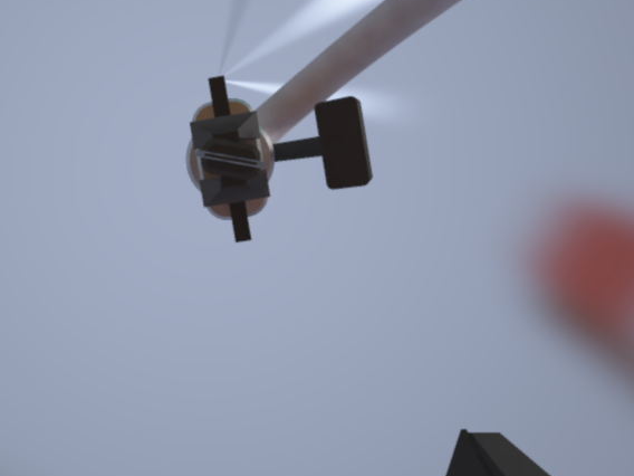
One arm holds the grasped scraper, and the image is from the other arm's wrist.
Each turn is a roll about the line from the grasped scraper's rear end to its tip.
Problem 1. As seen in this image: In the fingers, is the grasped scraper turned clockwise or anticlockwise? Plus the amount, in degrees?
clockwise, 20°
